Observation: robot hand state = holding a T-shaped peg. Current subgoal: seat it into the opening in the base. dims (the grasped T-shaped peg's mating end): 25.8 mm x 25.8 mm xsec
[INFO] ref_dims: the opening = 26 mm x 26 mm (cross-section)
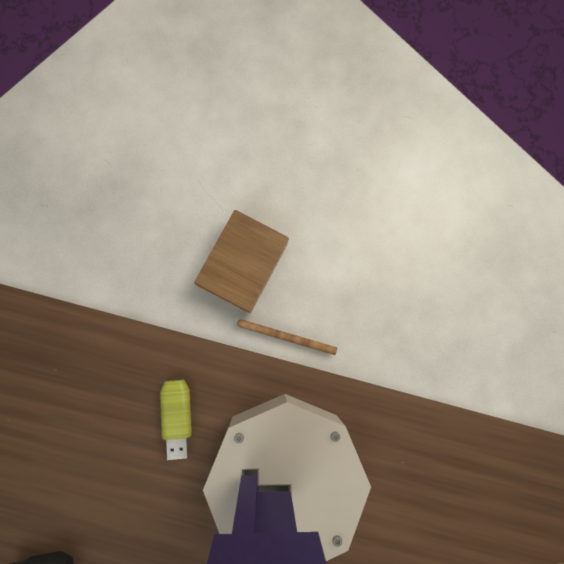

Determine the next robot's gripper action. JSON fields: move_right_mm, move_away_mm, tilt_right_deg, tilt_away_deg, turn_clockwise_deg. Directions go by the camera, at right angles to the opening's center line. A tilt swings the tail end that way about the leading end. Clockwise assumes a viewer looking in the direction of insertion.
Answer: {"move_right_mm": 0.0, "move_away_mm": 0.0, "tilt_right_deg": 0, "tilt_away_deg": 0, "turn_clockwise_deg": 0}
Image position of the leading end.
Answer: (266, 500)
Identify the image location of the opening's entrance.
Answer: (266, 495)
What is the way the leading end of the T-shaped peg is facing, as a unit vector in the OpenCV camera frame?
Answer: [-0.04, 0.11, 0.99]
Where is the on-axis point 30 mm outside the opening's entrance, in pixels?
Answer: (266, 521)
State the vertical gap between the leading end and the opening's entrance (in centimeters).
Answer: 0.70 cm
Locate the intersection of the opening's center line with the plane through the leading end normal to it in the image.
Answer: (266, 500)
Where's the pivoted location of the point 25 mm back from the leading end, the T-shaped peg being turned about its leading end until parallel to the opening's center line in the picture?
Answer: (266, 523)
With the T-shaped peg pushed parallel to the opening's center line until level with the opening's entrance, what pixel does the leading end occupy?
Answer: (266, 495)
